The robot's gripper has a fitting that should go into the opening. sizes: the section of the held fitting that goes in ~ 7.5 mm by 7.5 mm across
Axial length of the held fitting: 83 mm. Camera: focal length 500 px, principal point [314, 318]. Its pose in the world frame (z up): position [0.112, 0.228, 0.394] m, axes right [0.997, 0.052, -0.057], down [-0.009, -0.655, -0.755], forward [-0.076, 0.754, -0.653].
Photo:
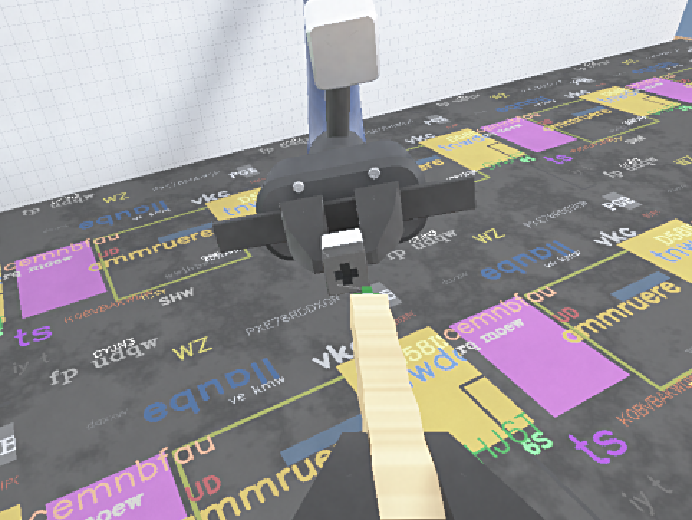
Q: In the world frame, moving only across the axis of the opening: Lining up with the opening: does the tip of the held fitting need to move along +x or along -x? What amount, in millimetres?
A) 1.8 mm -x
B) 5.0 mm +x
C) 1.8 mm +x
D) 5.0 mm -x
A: D

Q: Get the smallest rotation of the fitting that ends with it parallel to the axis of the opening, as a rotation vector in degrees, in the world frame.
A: [0, 0, 0]

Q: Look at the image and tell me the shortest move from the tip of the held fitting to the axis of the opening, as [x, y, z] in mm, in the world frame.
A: [-5.0, -0.3, 0.0]

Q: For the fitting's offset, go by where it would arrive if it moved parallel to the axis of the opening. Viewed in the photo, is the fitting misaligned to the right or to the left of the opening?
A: Right

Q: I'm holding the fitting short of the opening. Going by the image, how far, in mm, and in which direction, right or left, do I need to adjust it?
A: 4.9 mm, left

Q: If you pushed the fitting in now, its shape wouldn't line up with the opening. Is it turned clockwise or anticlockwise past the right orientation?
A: It's turned clockwise past it.

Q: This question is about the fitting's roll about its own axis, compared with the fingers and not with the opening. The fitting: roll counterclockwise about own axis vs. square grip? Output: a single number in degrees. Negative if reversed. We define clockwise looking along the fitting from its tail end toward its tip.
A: 0.0

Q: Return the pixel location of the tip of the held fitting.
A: [366, 297]

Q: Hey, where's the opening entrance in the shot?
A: [346, 274]

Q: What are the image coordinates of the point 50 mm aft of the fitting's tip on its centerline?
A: [385, 401]

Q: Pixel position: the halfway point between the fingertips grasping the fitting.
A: [393, 441]

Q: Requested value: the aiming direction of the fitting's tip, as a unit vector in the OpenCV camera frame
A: [0.01, -0.46, 0.89]

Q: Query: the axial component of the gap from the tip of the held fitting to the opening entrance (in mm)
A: 18.3 mm

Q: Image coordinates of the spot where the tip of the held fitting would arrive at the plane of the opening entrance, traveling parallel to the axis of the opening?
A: [361, 273]
